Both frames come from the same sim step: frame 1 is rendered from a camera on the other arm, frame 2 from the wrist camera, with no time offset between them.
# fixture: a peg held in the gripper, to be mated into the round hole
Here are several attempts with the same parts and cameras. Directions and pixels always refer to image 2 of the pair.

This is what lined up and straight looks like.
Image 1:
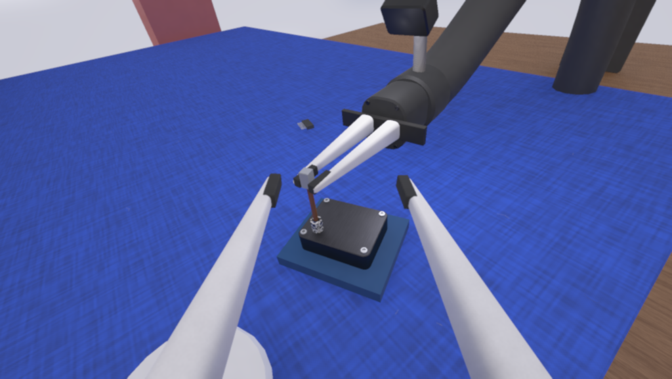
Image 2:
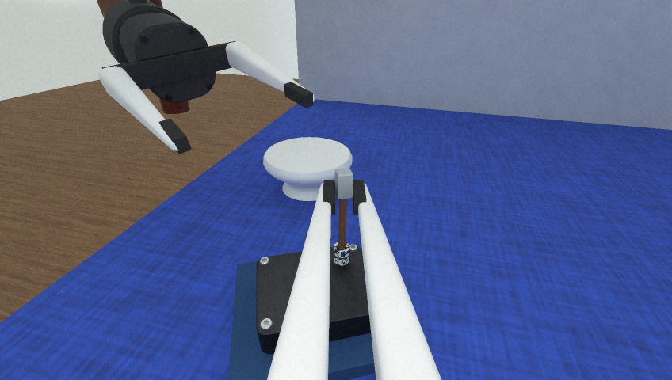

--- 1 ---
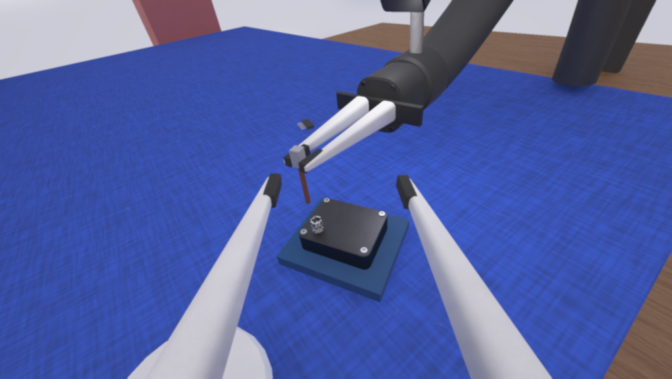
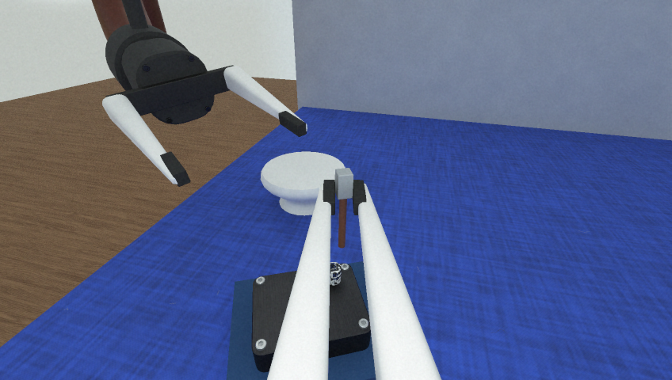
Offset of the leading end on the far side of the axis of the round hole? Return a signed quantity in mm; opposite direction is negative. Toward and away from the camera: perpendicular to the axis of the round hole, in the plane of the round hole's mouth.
+0.4
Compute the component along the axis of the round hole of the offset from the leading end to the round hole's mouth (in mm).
19.4 mm

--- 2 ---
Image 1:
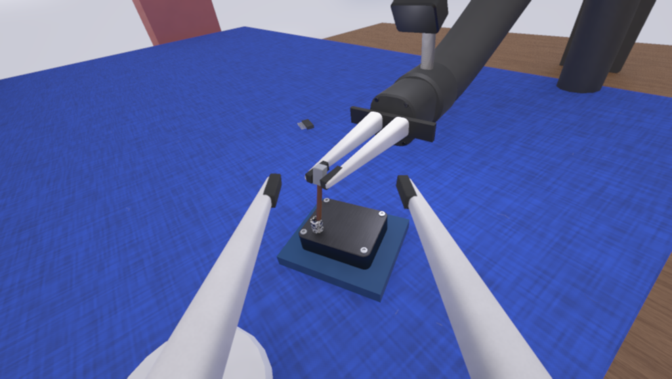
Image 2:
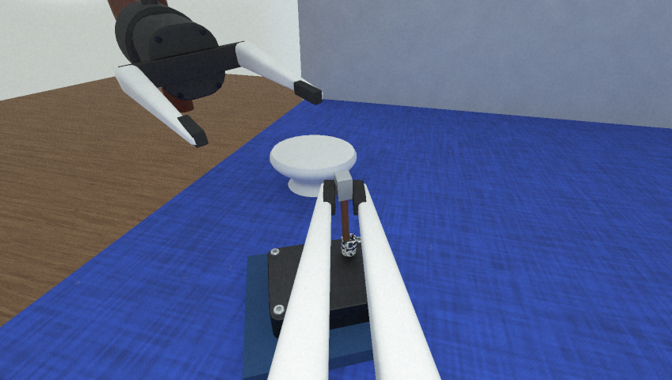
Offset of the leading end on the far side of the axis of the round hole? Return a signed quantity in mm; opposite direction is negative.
-1.7
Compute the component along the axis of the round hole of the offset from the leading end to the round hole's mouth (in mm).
0.5 mm

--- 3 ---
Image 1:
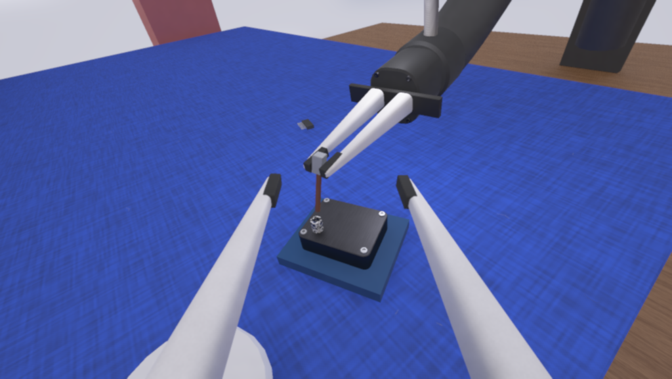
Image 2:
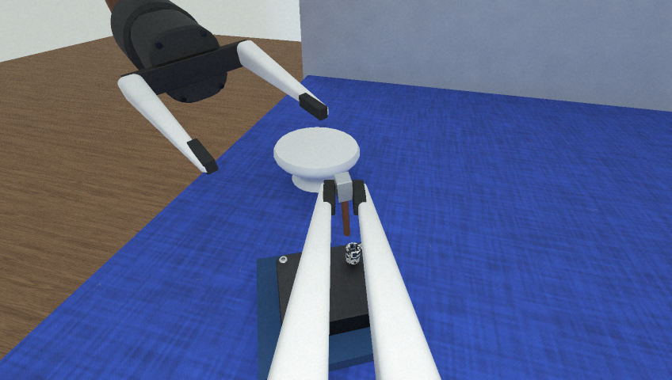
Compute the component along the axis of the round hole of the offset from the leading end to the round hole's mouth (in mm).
14.3 mm

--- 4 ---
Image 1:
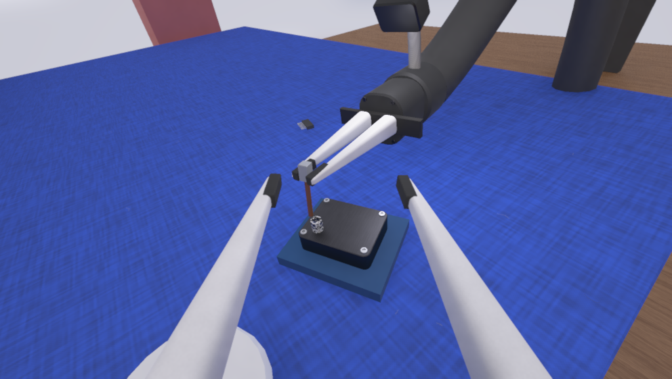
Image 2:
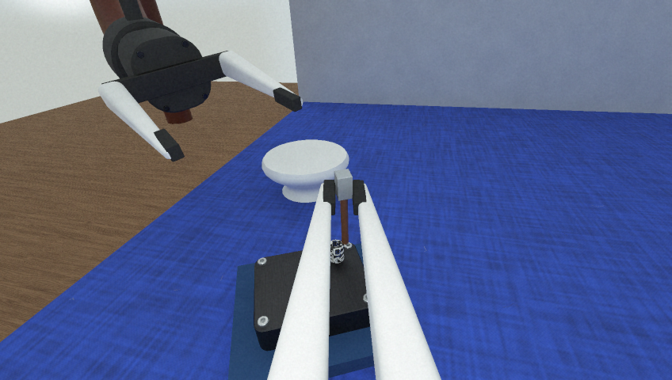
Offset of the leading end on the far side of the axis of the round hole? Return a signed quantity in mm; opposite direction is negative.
-0.3
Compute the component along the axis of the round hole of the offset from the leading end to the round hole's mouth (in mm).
2.0 mm
